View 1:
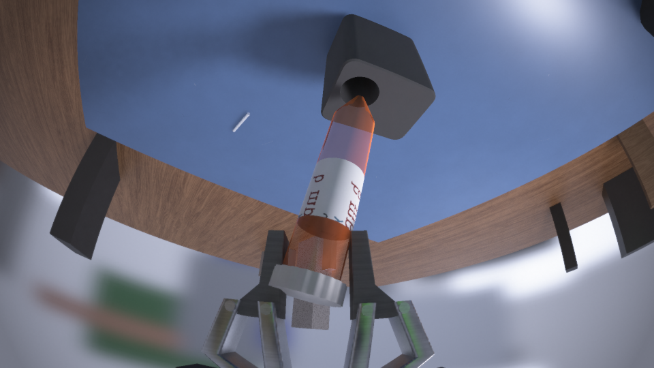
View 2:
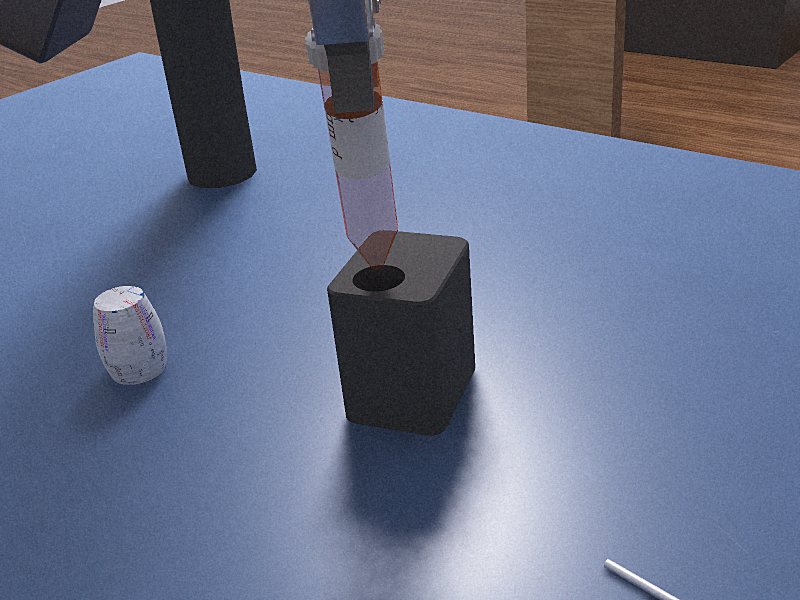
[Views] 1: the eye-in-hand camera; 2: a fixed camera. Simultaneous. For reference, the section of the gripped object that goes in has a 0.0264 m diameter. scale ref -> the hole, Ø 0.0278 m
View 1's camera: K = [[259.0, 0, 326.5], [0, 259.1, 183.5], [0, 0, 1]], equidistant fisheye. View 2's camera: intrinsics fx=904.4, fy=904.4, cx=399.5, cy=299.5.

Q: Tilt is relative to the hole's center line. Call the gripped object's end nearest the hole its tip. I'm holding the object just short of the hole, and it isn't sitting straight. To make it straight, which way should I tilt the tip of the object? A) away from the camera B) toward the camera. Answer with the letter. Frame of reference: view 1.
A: B
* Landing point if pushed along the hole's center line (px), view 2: [378, 278]
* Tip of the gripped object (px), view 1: [359, 99]
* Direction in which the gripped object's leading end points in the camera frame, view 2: [0.09, 0.73, 0.67]
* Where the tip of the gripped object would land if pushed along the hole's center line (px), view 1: [359, 92]
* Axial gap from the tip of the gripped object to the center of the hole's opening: 7.5 mm
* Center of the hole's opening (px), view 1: [359, 92]
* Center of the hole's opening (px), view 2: [378, 277]
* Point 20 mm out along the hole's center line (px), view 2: [374, 244]
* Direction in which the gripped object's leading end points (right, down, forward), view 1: [0.25, -0.82, 0.52]
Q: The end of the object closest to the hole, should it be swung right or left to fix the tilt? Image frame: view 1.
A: It should be swung left.
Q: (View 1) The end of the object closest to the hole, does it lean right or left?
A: It leans right.
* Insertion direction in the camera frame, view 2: [0.09, 0.85, 0.51]
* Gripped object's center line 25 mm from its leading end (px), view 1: [353, 123]
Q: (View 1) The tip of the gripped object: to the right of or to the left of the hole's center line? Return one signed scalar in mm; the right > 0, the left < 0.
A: -0.3
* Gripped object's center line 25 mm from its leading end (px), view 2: [371, 227]
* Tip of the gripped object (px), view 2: [377, 265]
